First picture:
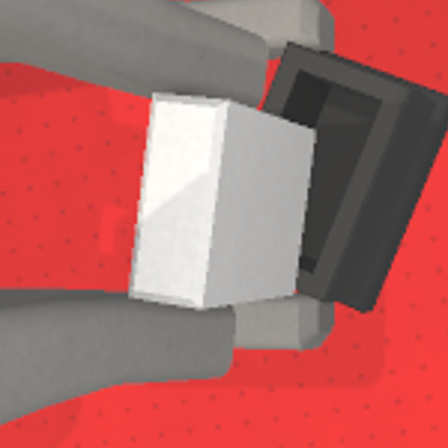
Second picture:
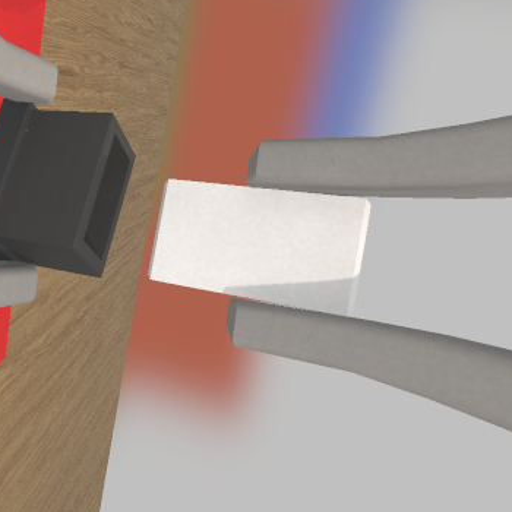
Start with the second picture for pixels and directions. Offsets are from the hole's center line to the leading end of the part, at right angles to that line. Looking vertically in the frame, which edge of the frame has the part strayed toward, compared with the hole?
The bottom edge
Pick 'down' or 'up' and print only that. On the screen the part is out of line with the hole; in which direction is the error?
down
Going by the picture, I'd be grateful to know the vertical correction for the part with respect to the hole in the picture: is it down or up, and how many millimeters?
Up, 4.8 mm
